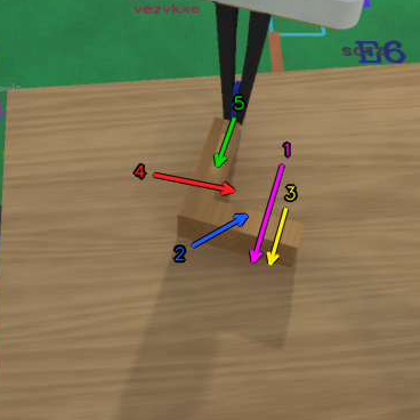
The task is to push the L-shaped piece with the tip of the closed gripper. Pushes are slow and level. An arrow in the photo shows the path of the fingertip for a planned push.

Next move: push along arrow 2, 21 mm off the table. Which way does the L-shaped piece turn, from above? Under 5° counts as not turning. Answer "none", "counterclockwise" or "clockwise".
counterclockwise
